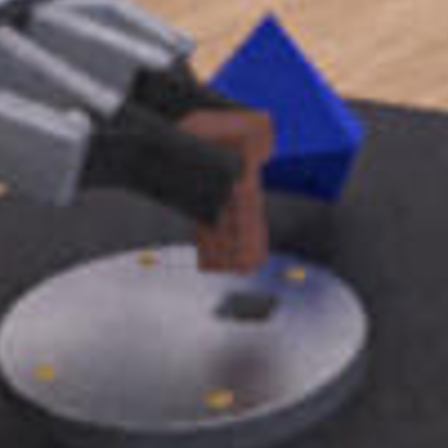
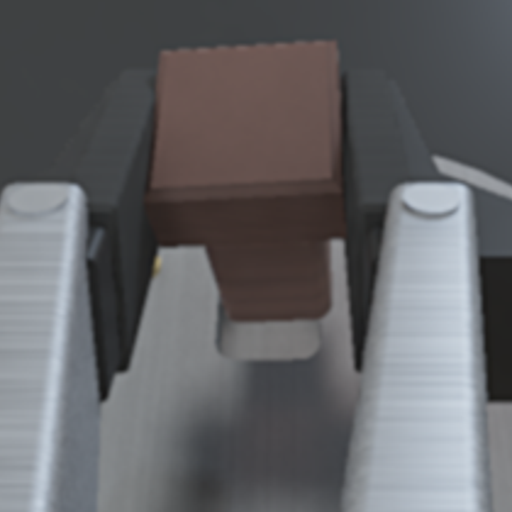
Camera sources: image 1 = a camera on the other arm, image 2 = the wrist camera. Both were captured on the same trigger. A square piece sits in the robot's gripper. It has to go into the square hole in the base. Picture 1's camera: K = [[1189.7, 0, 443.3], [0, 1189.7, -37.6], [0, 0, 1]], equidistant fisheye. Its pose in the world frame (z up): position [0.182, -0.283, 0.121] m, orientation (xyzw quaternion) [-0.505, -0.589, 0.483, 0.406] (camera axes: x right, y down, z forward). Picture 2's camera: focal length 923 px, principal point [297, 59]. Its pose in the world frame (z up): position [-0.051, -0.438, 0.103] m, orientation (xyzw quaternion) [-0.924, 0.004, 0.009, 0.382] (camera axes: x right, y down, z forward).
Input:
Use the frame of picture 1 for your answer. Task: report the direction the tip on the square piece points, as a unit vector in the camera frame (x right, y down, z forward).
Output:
[0.07, 0.99, 0.12]
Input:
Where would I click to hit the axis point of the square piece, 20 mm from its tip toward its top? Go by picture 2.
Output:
[260, 187]
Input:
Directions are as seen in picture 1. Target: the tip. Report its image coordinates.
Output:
[233, 262]
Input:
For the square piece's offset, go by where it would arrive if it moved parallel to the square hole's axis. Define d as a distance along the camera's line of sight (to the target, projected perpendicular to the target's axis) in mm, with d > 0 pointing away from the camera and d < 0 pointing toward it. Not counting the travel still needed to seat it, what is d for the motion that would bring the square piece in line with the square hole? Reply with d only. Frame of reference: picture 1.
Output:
1
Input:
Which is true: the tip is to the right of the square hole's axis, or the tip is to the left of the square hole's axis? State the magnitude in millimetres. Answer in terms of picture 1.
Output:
2 mm left
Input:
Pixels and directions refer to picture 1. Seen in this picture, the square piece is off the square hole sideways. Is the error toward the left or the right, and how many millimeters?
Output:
Toward the left, 2 mm
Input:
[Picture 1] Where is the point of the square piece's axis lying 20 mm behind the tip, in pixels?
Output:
[223, 181]
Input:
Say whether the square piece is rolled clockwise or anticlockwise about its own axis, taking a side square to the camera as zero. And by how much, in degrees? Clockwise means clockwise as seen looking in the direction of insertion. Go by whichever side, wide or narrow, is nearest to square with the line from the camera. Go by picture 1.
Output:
Unclear from this view: probably between 27° clockwise and 9° anticlockwise. A closer look or another angle would help.
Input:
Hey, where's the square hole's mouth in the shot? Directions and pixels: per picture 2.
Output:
[268, 311]
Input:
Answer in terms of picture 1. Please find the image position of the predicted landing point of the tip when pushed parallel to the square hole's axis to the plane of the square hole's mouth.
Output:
[237, 310]
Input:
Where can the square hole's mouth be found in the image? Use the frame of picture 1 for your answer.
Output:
[246, 307]
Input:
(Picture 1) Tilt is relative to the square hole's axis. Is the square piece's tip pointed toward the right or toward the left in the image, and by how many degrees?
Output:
Toward the right, 2°
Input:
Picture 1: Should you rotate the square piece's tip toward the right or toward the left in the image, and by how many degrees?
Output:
Toward the left, 2°
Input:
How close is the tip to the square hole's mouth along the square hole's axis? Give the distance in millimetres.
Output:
13 mm
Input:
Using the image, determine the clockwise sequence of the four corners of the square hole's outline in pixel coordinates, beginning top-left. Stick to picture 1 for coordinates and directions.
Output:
[227, 290], [283, 296], [266, 324], [207, 318]
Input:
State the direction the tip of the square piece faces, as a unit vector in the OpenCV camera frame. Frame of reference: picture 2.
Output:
[0.09, 0.65, 0.75]
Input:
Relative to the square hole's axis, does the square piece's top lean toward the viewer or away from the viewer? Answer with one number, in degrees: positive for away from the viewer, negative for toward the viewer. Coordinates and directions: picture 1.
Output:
5
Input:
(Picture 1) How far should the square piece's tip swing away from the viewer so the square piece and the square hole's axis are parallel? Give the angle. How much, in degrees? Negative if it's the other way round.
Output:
5
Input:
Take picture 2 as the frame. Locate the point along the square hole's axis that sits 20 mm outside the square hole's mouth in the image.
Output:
[261, 229]
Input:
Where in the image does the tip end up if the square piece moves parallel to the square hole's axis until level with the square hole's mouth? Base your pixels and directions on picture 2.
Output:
[282, 320]
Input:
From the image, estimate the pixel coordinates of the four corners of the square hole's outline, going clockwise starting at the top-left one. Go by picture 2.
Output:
[220, 267], [318, 265], [320, 358], [213, 359]
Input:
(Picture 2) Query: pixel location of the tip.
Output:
[278, 271]
